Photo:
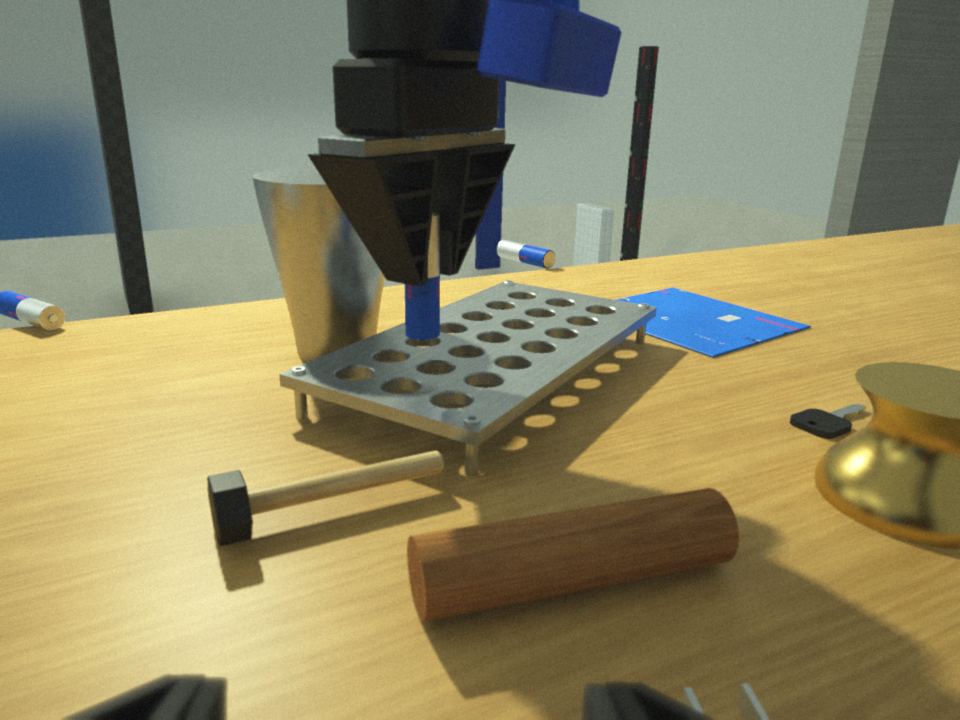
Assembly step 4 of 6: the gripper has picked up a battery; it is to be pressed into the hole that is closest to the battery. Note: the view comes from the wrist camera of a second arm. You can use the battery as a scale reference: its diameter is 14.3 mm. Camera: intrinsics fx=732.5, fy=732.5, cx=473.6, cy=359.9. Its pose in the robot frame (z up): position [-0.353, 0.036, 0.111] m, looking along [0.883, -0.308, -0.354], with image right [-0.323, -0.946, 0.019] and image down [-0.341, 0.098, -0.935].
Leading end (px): (422, 335)
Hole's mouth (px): (435, 367)
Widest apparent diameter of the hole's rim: 38 px
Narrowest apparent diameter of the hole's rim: 14 px
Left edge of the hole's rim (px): (416, 367)
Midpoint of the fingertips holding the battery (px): (423, 276)
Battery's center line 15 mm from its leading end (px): (422, 300)
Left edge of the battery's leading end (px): (405, 335)
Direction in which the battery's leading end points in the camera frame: [-0.01, 0.94, 0.34]
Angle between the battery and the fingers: 1.2°
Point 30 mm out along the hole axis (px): (435, 298)
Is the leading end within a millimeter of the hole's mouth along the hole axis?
No
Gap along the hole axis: 13.9 mm
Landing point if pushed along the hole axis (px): (423, 366)
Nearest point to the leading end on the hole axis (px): (435, 335)
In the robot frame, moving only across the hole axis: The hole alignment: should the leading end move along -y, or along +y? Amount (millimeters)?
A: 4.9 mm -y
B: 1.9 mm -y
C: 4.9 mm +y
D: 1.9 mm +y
A
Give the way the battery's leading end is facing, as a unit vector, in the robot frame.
[-0.02, 0.00, -1.00]
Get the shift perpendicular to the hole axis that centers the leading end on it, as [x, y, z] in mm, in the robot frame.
[-2.3, -4.9, 0.0]
